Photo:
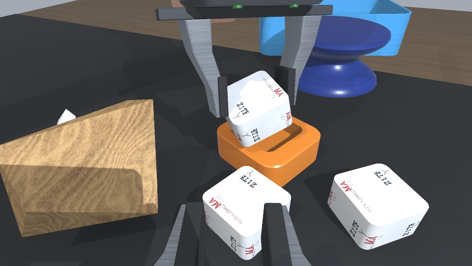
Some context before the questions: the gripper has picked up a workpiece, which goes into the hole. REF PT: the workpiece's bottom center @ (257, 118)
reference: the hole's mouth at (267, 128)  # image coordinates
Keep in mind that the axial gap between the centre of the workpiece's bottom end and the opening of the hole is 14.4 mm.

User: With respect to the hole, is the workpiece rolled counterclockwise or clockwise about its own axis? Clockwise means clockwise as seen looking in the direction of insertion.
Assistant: clockwise
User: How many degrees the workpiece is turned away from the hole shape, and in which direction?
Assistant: 21° clockwise
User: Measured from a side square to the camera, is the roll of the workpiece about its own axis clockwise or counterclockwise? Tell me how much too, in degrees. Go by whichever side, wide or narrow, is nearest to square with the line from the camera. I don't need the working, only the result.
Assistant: counterclockwise, 14 degrees
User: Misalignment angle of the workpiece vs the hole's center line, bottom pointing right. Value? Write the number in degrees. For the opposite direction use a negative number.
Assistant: +12
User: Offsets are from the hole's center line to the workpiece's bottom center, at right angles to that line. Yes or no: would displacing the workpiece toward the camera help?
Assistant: No
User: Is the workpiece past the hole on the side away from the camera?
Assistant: No
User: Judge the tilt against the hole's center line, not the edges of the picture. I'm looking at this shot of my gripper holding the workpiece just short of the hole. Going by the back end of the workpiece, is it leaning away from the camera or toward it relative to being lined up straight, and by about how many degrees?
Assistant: Toward the camera, 14°
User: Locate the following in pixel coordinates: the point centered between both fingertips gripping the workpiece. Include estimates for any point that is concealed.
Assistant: (253, 107)
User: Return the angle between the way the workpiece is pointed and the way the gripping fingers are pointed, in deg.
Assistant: 29 degrees
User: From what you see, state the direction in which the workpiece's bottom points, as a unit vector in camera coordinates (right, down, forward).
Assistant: [0.25, 0.63, 0.74]
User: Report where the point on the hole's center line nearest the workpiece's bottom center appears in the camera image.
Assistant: (267, 112)
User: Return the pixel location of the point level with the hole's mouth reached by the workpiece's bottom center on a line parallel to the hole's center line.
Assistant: (256, 134)
